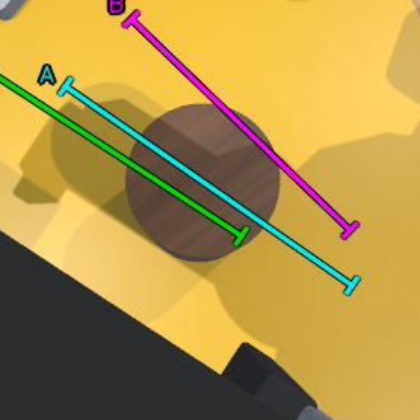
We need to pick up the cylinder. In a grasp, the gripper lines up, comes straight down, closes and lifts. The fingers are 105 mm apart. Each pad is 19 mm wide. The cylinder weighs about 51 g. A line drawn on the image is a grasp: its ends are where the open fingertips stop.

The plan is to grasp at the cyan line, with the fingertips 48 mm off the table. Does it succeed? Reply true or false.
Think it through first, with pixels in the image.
Open fingertips: (65, 86) and (352, 285)
Way in: clear.
The fingers overlap it by 5 mm from their tips.
Width at the pads: 45 mm
Once gripped, the pads press on it head-on.
Weight: about 51 g
Center of mass: (200, 194), 1 mm horizontally from the middle of where it's gripped
The pads can hold that.
Answer: true
